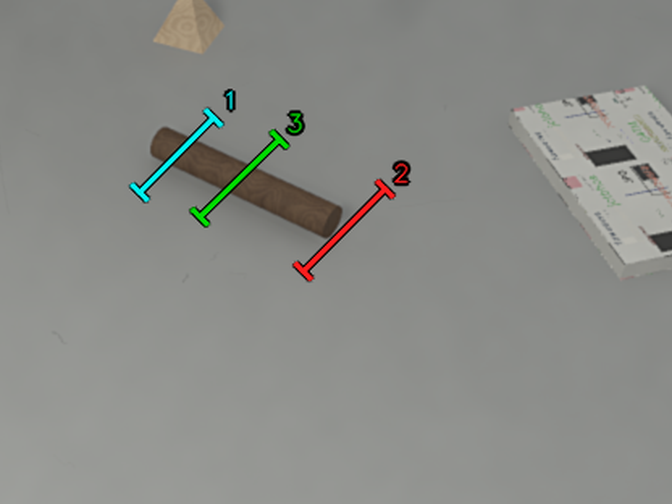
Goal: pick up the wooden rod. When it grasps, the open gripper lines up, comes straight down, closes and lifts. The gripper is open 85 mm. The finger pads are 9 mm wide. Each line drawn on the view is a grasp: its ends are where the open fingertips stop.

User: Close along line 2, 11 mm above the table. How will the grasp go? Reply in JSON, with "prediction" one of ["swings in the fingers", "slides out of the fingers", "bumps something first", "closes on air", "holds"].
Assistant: {"prediction": "closes on air"}
